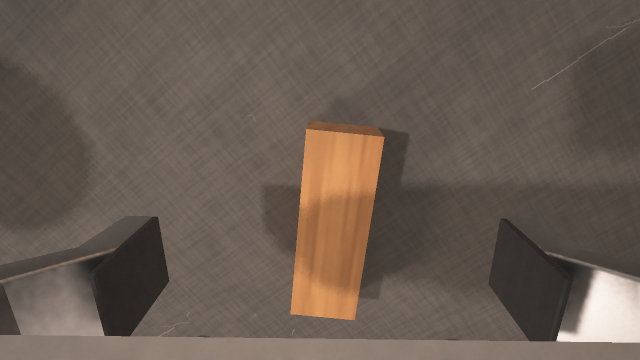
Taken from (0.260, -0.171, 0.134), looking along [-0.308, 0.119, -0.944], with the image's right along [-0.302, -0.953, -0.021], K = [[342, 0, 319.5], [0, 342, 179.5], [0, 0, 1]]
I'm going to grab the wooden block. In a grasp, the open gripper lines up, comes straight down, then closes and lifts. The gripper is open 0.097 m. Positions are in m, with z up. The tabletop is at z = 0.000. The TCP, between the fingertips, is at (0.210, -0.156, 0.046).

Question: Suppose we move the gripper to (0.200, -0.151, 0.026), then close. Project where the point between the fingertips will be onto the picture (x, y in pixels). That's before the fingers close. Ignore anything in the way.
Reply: (323, 248)

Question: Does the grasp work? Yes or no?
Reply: No

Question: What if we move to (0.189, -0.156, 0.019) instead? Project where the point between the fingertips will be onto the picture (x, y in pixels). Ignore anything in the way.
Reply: (342, 258)

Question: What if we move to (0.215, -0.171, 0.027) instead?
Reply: (368, 197)
